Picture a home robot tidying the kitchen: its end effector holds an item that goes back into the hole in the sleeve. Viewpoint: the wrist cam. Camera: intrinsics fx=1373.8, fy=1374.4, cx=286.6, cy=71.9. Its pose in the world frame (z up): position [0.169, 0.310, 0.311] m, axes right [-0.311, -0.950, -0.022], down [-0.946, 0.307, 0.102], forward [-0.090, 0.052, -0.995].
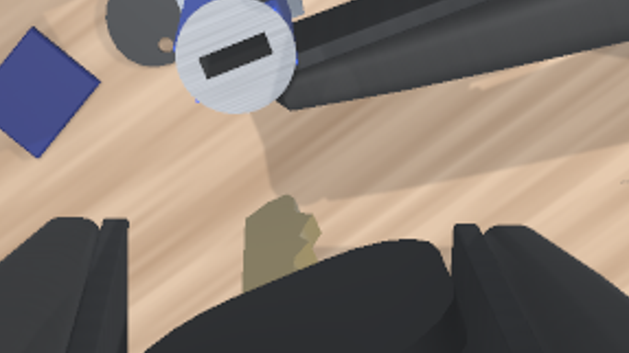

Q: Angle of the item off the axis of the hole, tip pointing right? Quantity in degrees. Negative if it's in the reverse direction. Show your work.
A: Tip at (281, 207)
30 mm back along its center line: (285, 297)
If it were straight, that would be at (288, 322)
The difference has a component of 2.6 px left
At about 11.41 px/mm, that's 2.6 / 11.41 = 0.2 mm
Its back end leans asin(0.2 / 30) = 0° that way
=> 0

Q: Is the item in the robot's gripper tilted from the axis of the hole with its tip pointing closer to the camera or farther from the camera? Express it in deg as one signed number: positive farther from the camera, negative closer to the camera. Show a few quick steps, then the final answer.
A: Tip at (281, 207)
30 mm back along its center line: (285, 297)
If it were straight, that would be at (288, 322)
The difference has a component of 24.8 px closer to the camera
At about 10.59 px/mm, that's 24.8 / 10.59 = 2.3 mm
Its back end leans asin(2.3 / 30) = 4° that way, so its tip points farther from the camera
=> +4

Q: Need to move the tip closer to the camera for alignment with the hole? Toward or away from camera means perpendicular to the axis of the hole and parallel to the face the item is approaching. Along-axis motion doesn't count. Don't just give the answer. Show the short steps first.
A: Tip at (281, 207), hole at (235, 55)
Gap along the axis ≈ 8.7 mm
Pushed straight in, it lands at (279, 181)
Its miss has a component of 126.5 px farther from the camera
Scale that way ≈ 8.46 px/mm
Offset = 126.5 / 8.46 = 15.0 mm
=> Yes

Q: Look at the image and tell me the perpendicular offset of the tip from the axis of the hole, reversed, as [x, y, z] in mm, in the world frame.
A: [15.5, 0.1, 2.4]

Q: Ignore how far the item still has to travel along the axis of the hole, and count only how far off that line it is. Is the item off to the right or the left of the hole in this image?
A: The right

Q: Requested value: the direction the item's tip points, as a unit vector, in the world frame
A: [0.07, 0.02, -1.00]

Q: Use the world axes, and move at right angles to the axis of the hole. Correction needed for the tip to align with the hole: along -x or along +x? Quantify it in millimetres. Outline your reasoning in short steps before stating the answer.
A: Move right ≈ -4.8 mm, along [-0.30, -0.95, -0.05]
Move farther from the camera ≈ -15.0 mm, along [-0.94, 0.30, -0.14]
x: -4.8 × -0.3 + -15.0 × -0.94 = 15.5 mm
=> +x, 15.5 mm

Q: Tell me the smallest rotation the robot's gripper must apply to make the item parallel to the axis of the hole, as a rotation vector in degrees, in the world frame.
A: [-1, -4, 0]
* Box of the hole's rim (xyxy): [197, 31, 273, 79]
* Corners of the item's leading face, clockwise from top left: (267, 202), (287, 194), (295, 212), (276, 220)
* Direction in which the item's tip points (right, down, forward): [-0.02, -0.17, 0.99]
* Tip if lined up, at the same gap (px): (234, 74)
